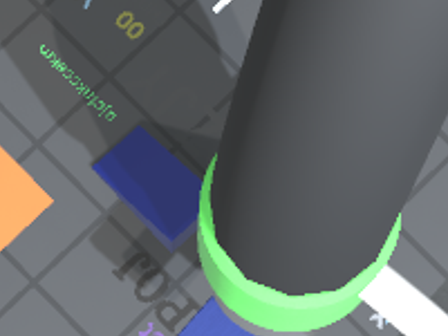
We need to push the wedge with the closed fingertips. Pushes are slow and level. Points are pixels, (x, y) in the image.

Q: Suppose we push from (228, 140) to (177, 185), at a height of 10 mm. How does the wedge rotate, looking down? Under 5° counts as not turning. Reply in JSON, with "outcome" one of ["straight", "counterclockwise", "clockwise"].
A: {"outcome": "straight"}
